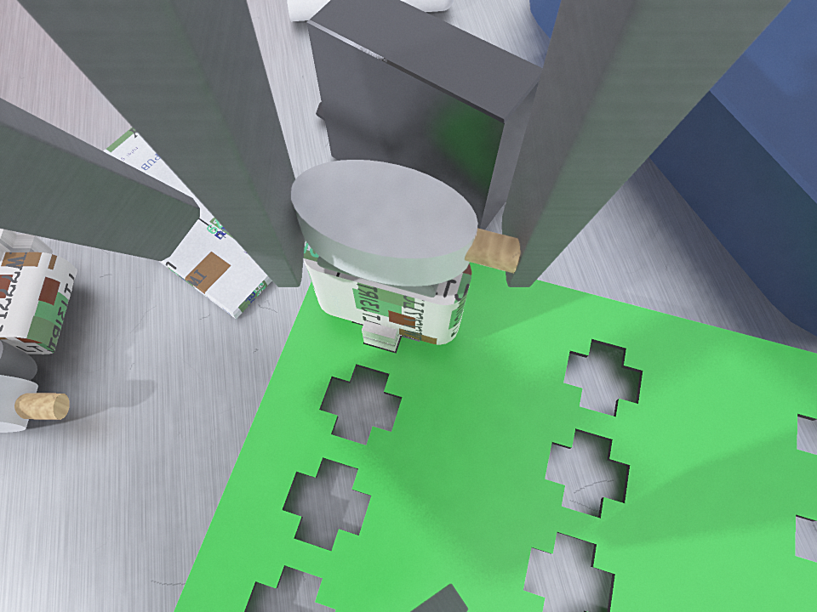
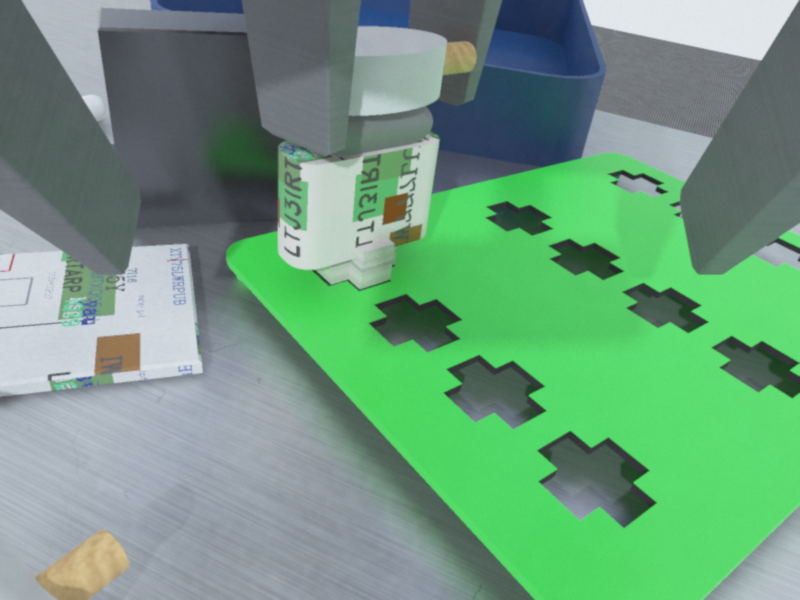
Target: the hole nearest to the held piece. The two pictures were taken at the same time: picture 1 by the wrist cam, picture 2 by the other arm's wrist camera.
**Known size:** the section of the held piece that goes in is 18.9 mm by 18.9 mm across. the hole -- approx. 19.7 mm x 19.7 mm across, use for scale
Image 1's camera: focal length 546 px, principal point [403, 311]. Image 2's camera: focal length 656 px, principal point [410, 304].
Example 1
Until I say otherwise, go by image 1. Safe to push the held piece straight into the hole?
Yes. It's lined up and straight, so guide it straight in.
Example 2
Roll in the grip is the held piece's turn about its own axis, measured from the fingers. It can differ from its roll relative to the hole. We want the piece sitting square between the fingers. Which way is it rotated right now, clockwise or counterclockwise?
Right now it's rotated clockwise, by 17°.
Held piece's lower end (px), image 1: [390, 317]
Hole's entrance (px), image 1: [390, 316]
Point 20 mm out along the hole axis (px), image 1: [388, 285]
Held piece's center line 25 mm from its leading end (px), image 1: [387, 276]
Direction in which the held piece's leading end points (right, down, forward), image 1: [0.00, 0.40, 0.92]
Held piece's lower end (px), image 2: [353, 266]
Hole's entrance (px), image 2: [352, 266]
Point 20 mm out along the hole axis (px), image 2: [358, 192]
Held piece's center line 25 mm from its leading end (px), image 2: [360, 172]
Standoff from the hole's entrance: 0.2 mm
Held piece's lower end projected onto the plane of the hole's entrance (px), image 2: [353, 267]
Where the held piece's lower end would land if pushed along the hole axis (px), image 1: [390, 317]
